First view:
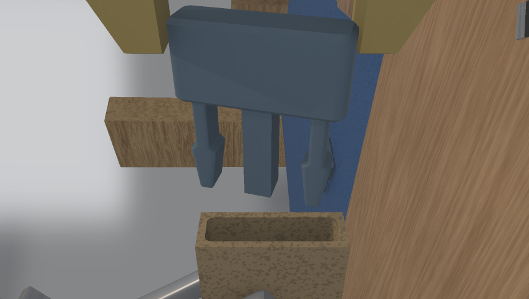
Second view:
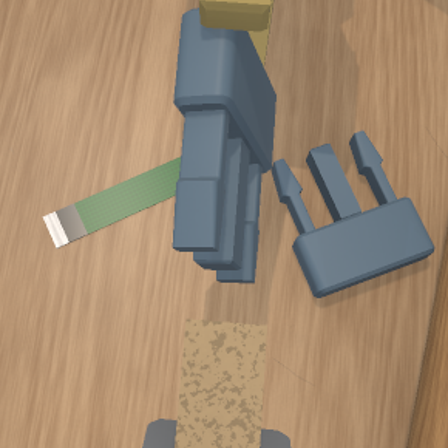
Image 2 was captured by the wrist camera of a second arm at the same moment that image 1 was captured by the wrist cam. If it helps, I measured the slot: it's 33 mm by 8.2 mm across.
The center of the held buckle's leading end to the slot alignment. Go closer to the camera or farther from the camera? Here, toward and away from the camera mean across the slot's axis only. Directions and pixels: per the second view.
Farther

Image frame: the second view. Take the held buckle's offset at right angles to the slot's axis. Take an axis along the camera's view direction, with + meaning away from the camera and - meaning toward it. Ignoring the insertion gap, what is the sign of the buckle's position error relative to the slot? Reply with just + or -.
-

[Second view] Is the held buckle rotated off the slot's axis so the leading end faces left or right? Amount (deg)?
0 degrees

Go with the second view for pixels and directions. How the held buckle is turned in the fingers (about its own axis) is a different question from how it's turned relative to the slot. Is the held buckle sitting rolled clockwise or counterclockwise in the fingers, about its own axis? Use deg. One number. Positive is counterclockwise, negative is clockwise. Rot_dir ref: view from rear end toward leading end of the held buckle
-16

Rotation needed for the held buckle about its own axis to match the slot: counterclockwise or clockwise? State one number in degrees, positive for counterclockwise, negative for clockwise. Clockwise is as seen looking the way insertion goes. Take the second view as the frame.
+16

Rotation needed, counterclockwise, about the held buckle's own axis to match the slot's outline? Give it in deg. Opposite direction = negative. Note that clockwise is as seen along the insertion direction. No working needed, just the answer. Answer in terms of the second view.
+16

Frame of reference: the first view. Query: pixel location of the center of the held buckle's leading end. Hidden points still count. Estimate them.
(261, 187)

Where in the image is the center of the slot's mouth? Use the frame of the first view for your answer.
(272, 228)

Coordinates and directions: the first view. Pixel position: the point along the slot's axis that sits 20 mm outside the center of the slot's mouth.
(273, 165)

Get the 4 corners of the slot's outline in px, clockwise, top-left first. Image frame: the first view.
(207, 217), (336, 217), (340, 241), (204, 241)

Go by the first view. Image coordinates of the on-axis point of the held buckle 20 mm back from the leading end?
(261, 115)

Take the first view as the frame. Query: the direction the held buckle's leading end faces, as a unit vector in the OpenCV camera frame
[0.00, 0.82, 0.58]

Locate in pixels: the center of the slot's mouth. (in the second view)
(225, 335)

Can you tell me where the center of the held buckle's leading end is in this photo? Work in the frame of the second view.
(217, 266)

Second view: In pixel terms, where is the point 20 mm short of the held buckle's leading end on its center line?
(225, 159)

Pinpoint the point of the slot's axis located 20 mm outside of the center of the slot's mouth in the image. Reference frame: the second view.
(233, 225)

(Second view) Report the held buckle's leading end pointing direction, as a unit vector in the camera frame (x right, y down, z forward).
[-0.10, 0.97, -0.24]

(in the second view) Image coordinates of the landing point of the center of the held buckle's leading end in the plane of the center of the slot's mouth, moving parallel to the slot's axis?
(212, 332)

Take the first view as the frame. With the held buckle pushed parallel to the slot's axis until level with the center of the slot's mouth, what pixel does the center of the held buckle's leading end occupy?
(261, 222)
